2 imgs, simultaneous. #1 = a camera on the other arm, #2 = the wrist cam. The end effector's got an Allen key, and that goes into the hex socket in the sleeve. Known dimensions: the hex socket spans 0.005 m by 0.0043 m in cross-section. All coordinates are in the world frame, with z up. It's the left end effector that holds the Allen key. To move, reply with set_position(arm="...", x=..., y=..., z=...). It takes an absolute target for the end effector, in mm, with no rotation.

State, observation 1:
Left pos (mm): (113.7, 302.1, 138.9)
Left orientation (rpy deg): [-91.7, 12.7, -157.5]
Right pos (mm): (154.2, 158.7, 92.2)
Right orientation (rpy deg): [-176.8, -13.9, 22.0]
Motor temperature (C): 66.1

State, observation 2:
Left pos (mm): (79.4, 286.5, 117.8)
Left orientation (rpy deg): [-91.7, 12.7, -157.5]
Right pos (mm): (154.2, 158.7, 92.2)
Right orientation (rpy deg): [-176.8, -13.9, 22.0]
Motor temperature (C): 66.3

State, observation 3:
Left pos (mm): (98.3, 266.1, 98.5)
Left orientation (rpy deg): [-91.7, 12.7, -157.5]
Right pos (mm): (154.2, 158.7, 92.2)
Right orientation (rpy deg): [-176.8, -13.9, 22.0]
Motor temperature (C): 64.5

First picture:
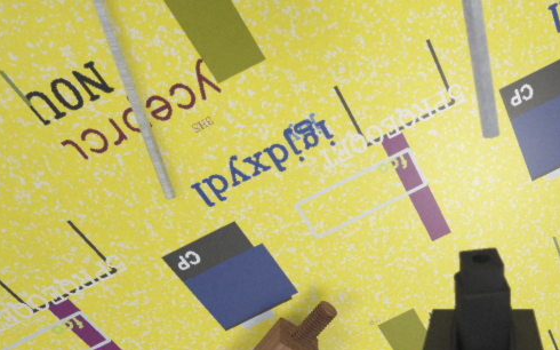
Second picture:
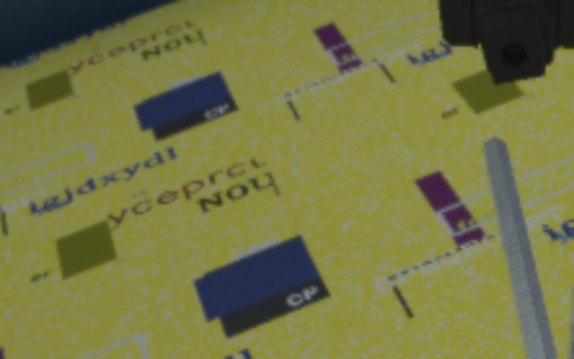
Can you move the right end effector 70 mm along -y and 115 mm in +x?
set_position(arm="right", x=269.2, y=88.7, z=92.2)
